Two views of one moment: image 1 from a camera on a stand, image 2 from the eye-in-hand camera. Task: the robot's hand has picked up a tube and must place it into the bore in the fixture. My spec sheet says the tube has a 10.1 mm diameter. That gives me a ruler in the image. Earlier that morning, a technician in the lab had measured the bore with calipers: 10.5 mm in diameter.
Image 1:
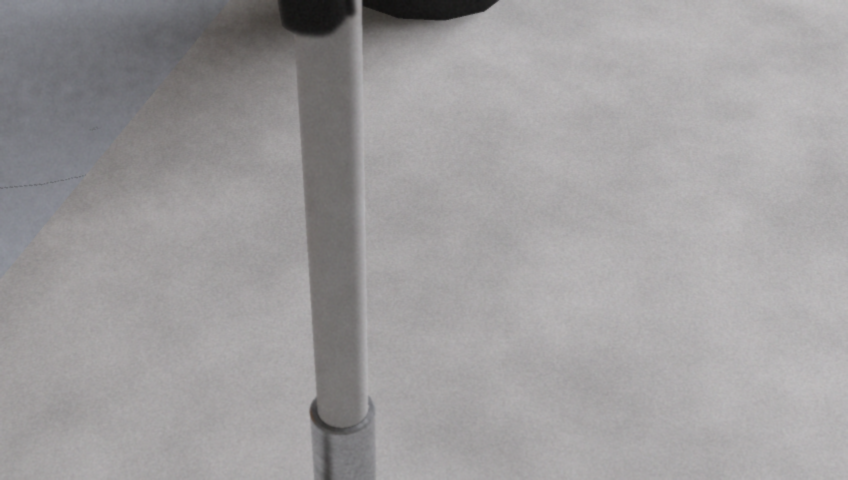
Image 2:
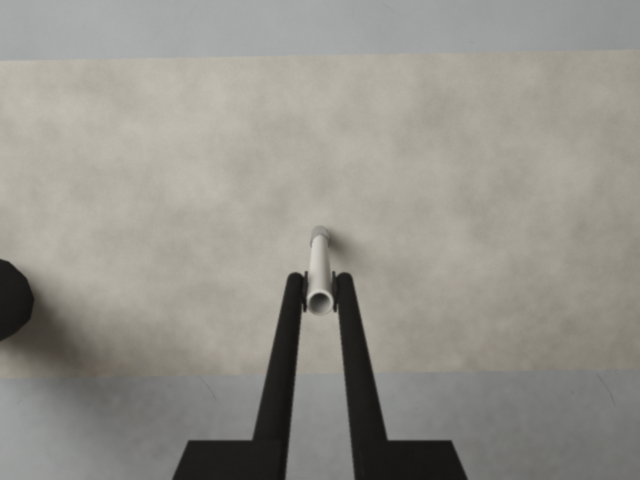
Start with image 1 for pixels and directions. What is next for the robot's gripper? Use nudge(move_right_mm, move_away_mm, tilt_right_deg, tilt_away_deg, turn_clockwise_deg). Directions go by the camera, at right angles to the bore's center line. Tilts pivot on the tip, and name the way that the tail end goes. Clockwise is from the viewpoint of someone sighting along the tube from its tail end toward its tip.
nudge(-0.1, 0.1, 0, 0, 0)
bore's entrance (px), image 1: [342, 408]
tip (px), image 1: [342, 408]
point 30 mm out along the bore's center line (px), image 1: [338, 297]
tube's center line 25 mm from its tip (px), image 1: [339, 317]
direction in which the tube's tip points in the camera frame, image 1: [-0.02, 0.77, 0.64]
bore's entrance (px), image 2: [319, 243]
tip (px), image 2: [319, 243]
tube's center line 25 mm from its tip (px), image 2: [319, 251]
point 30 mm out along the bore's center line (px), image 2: [319, 253]
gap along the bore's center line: 0.1 mm
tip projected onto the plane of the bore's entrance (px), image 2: [319, 243]
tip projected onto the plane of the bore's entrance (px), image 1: [342, 408]
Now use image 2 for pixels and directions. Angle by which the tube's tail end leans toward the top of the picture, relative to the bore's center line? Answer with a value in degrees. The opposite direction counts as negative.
0
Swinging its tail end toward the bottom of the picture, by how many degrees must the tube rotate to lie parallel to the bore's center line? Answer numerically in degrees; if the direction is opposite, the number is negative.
0
